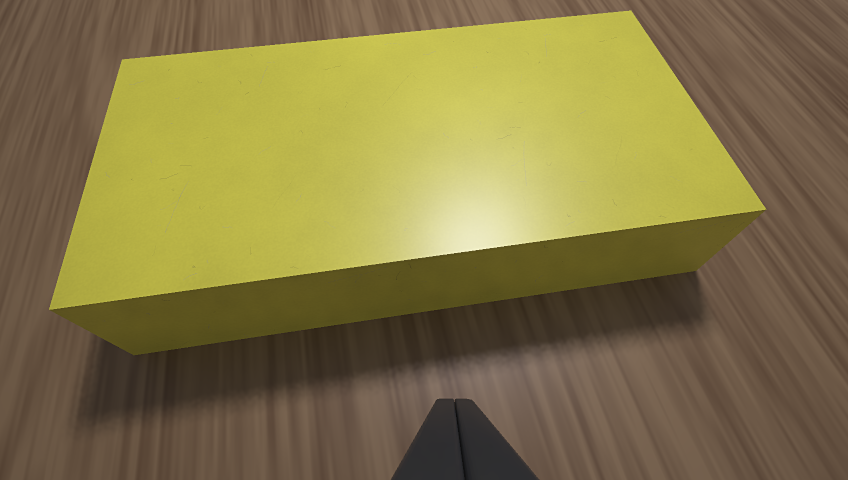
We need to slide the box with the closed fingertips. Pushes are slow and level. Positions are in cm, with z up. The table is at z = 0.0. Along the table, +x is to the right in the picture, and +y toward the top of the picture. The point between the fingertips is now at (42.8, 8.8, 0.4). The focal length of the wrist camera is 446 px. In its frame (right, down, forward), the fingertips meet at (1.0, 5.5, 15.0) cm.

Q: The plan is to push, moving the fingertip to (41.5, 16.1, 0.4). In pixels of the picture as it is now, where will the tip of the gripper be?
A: (415, 222)

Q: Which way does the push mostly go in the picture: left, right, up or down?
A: up

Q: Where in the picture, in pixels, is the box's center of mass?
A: (408, 164)

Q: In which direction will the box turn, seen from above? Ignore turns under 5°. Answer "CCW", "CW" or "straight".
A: straight

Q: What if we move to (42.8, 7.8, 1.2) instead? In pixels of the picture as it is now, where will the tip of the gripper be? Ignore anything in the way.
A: (456, 432)

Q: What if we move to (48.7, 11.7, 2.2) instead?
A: (629, 301)
